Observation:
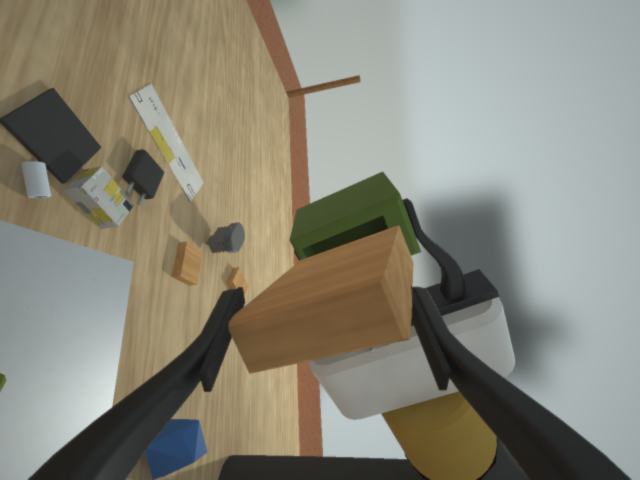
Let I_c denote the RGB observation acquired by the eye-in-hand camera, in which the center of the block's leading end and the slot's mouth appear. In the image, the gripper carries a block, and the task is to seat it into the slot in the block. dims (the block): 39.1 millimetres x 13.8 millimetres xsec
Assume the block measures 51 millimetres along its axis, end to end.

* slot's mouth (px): (347, 245)
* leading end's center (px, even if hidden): (354, 260)
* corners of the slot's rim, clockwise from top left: (301, 248), (383, 215), (394, 242), (315, 273)
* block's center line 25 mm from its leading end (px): (337, 286)
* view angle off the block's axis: 20.7 degrees
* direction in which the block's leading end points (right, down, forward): [0.30, -0.23, 0.93]
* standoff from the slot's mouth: 29 mm
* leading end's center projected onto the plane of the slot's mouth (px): (348, 228)

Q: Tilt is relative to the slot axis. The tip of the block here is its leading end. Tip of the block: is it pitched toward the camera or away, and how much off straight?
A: Away, 13.9°

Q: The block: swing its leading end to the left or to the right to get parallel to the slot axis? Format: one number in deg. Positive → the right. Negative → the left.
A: -14.1

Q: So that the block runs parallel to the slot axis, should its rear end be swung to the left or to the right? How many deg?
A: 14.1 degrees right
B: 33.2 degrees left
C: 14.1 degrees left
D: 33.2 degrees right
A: A

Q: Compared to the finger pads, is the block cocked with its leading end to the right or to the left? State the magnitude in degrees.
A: right, 16.2 degrees

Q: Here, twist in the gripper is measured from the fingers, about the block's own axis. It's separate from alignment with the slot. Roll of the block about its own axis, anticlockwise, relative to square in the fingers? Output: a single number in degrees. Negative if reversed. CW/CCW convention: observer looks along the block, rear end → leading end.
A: 22.7

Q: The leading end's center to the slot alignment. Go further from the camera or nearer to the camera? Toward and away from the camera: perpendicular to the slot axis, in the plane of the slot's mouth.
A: further

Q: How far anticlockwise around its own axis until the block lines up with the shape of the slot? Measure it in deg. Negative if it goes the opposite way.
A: -0.7
